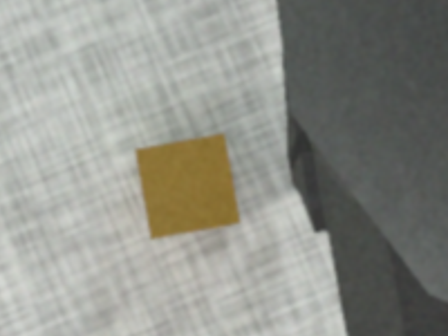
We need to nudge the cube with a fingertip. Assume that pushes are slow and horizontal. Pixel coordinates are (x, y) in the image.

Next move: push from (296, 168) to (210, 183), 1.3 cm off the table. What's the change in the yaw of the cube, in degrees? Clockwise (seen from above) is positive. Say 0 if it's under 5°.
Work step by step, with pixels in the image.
In the image, it goes mostly left.
The center of mass is at (186, 188).
The push's line passes through the center of mass.
Pushing left, through the center of mass, slides it with almost no turn.
Answer: 0
